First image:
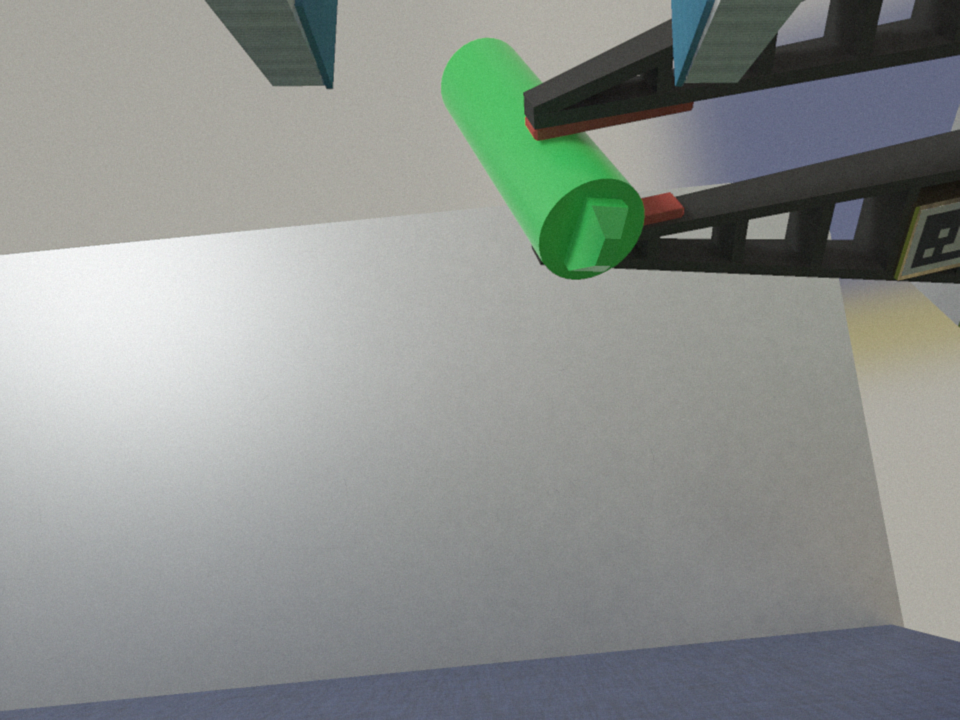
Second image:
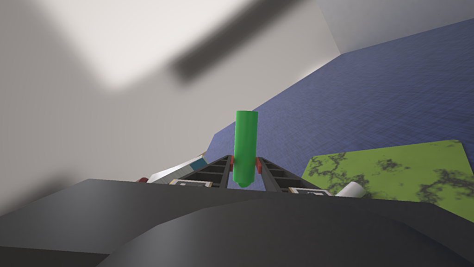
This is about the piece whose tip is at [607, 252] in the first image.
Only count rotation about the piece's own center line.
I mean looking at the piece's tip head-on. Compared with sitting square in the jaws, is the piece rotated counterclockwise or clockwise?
Clockwise
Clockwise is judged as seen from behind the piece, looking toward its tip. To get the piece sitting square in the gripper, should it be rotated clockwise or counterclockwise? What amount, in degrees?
19 degrees clockwise
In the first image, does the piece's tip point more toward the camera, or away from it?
Toward
